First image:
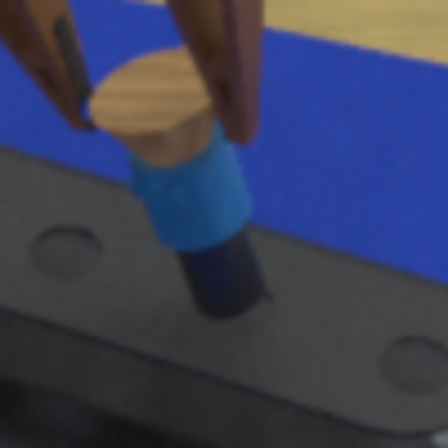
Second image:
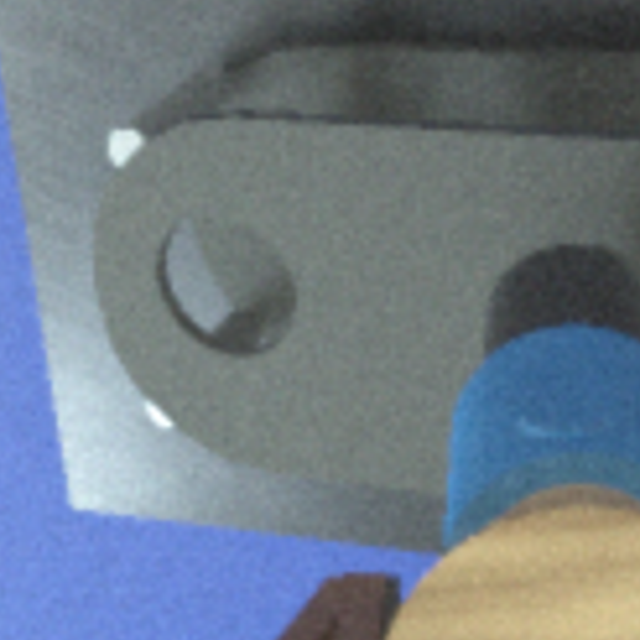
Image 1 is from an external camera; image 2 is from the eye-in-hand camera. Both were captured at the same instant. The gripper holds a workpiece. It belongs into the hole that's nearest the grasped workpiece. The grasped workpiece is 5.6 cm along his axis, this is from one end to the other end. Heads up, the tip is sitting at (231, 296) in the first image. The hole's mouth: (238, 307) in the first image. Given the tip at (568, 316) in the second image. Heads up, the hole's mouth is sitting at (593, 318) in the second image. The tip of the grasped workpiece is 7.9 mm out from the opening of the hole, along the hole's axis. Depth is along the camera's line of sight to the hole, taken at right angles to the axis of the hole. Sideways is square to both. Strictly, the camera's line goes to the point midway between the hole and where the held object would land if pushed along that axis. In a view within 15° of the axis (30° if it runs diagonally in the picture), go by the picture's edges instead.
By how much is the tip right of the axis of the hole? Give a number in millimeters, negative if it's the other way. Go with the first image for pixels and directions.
-1.7

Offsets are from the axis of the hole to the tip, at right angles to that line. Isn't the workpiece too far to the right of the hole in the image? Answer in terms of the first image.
No

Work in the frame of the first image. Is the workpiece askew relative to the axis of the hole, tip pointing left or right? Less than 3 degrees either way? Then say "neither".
Right

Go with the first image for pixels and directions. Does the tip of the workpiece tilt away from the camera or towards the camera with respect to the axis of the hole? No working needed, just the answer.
Towards

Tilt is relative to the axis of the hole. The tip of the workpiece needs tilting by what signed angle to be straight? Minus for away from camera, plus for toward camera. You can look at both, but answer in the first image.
-8°

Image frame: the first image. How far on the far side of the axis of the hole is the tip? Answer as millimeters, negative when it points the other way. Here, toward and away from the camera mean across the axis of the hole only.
-3.9
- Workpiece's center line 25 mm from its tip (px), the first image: (199, 206)
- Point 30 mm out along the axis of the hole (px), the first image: (243, 210)
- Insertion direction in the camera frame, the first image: [-0.07, 0.80, 0.59]
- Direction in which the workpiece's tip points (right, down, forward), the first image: [0.24, 0.85, 0.47]
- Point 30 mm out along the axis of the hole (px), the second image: (491, 474)
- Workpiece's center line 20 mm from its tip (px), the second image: (573, 423)
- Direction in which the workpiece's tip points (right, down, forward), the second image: [-0.02, -0.32, 0.95]
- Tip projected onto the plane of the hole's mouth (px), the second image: (592, 280)
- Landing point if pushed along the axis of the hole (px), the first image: (230, 321)

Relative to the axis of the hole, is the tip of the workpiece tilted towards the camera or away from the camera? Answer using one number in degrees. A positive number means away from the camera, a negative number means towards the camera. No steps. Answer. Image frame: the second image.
10

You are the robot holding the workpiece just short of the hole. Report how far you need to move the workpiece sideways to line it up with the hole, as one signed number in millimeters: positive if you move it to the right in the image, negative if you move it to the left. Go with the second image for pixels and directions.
+2.2 mm
